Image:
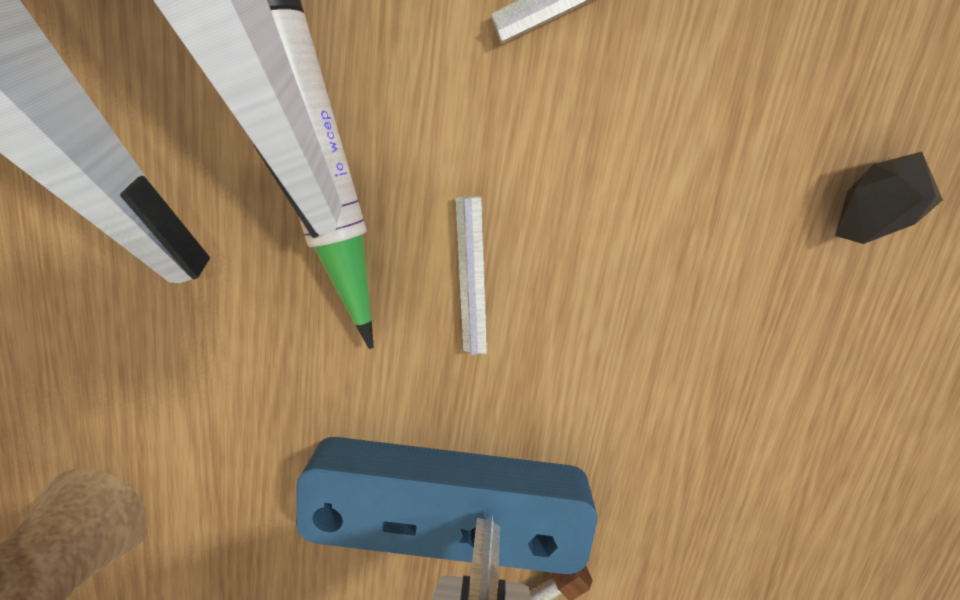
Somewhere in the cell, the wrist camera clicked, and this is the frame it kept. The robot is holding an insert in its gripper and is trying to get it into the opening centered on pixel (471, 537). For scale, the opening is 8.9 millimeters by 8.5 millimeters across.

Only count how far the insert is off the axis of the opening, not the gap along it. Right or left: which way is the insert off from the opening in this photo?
It's off to the right.

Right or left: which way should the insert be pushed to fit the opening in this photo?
It should be pushed to the left.

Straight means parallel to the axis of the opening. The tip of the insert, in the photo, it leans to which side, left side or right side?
right

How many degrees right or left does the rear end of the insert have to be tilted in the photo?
2° right.

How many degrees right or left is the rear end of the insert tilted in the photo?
2° left.

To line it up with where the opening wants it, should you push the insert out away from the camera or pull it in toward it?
Push out

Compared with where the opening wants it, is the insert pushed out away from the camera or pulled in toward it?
Pulled in

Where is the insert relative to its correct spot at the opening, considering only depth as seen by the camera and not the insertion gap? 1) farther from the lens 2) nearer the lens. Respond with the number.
2
